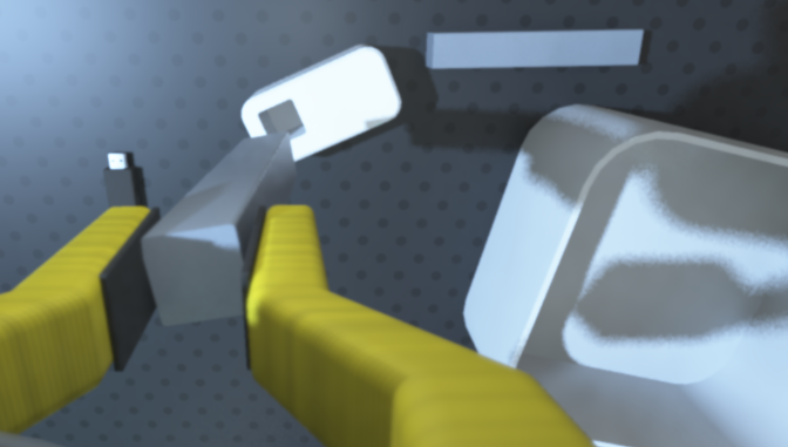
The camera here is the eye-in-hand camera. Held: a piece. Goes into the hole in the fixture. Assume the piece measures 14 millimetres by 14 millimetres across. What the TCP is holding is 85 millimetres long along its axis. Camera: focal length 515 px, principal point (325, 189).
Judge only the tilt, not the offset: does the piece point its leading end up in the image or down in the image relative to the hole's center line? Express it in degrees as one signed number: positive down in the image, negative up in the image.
3
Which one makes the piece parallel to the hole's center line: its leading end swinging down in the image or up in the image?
up
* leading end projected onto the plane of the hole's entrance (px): (282, 124)
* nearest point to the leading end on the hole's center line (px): (269, 156)
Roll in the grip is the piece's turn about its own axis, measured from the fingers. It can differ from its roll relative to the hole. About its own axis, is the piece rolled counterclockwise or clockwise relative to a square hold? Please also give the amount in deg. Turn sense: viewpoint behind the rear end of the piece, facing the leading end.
counterclockwise, 10°
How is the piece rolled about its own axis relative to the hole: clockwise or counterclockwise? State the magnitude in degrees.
clockwise, 14°
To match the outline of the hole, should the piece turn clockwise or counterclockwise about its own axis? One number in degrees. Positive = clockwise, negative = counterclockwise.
-14
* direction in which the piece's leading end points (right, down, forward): [0.02, -0.26, 0.96]
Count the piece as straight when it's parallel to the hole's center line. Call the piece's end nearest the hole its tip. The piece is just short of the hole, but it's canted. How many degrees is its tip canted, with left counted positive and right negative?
-2°
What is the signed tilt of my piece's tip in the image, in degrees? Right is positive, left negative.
2°
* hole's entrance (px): (282, 123)
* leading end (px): (270, 157)
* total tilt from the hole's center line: 3°
